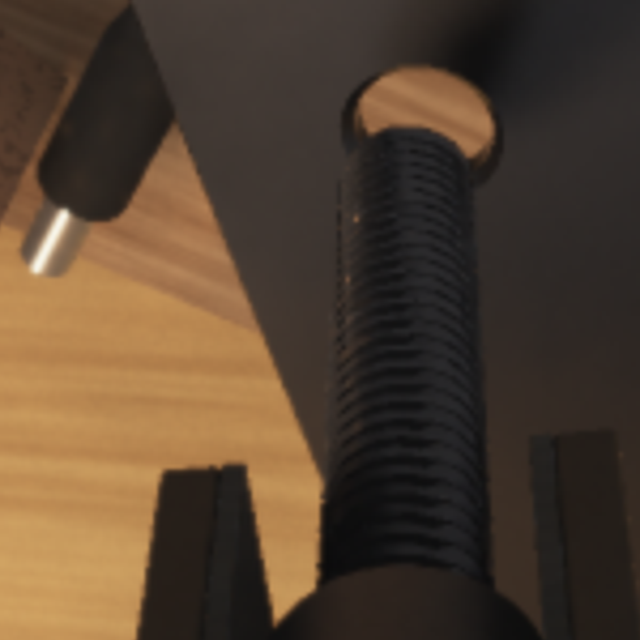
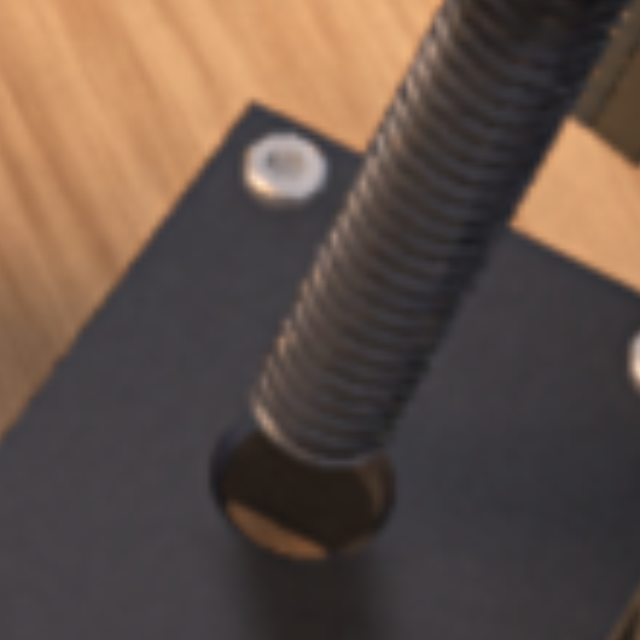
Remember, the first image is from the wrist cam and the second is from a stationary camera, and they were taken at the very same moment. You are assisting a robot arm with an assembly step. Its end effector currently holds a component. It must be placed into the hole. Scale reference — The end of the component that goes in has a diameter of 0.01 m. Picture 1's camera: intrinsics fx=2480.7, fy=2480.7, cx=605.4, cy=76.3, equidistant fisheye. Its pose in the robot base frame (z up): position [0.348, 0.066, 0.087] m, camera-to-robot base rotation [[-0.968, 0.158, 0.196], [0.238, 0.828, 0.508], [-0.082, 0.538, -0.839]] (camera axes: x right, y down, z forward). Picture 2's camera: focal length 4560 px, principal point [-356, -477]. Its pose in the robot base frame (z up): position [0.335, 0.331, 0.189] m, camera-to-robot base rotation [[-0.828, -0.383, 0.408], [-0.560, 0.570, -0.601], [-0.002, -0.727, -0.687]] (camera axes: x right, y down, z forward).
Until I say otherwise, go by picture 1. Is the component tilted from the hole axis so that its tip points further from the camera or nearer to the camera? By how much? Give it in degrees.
further, 10°
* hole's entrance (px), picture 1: [421, 135]
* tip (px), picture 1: [407, 182]
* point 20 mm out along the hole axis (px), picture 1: [380, 298]
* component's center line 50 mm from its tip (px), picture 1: [405, 599]
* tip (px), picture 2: [320, 409]
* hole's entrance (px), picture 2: [302, 480]
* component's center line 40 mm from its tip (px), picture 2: [522, 27]
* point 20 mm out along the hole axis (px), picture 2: [333, 295]
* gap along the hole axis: 7.2 mm
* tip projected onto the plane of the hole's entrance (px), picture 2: [309, 473]
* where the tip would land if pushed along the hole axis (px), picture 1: [421, 127]

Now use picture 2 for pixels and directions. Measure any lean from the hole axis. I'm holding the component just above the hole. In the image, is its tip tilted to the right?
No

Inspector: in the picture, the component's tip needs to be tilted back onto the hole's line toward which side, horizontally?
Right
